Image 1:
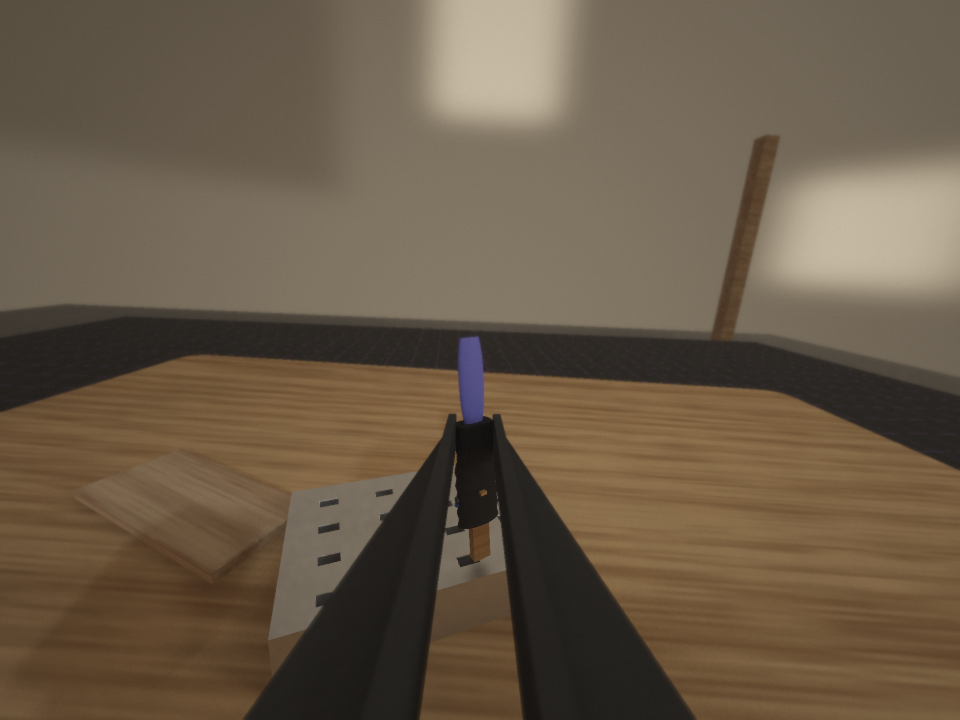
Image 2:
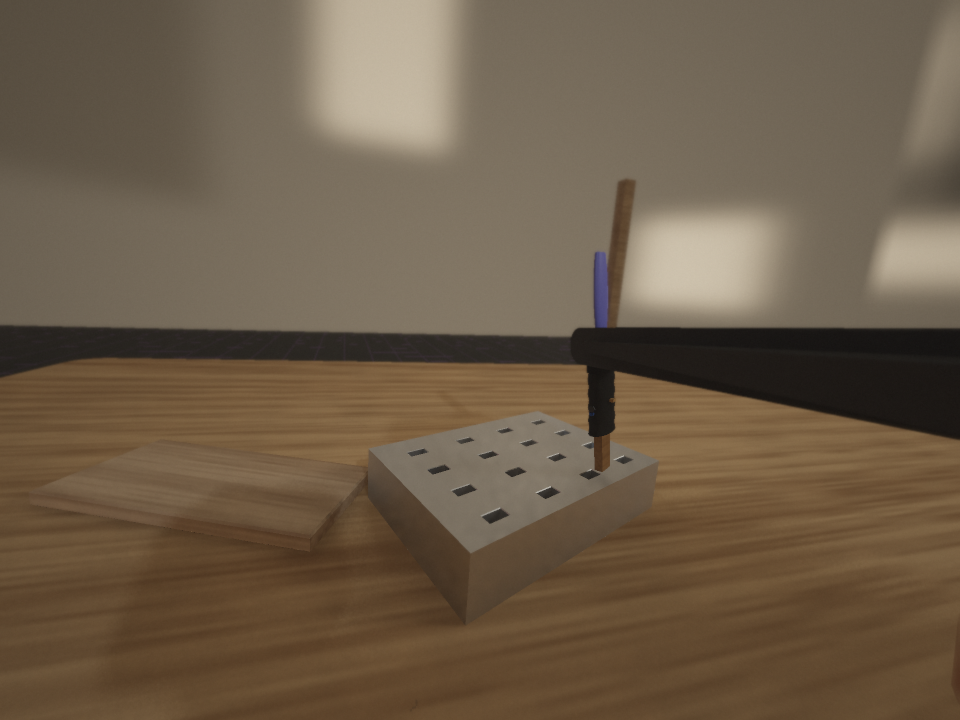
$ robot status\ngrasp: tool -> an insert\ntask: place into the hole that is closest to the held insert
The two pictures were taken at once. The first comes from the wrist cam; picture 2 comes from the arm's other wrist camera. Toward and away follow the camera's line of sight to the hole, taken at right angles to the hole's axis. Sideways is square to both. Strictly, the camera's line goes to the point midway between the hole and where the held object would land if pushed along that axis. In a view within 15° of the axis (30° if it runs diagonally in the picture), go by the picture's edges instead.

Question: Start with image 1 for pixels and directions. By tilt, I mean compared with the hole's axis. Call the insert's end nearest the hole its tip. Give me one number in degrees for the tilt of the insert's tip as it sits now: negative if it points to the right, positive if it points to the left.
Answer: -6.0°

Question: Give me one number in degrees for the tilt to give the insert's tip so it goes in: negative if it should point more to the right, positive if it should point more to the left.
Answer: +6.0°

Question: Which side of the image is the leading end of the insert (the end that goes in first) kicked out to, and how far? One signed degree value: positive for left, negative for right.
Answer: -6.0°

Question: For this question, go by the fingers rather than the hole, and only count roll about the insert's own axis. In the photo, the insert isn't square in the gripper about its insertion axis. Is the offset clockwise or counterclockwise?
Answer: Counterclockwise

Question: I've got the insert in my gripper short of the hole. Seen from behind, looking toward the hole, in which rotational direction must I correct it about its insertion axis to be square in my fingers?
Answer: Clockwise

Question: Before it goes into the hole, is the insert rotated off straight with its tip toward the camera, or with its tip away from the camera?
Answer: It's rotated with its tip toward the camera.

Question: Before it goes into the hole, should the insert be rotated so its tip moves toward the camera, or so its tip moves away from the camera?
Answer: It should be rotated so its tip moves away from the camera.

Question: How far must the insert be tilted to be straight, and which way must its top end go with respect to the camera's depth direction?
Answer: 4.2 degrees, top end toward the camera

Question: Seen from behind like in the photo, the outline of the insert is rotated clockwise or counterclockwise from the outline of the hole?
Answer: counterclockwise

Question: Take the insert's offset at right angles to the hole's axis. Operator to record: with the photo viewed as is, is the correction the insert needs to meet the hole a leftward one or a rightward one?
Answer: Leftward

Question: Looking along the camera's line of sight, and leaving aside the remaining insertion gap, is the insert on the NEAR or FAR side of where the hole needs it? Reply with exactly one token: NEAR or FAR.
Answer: NEAR
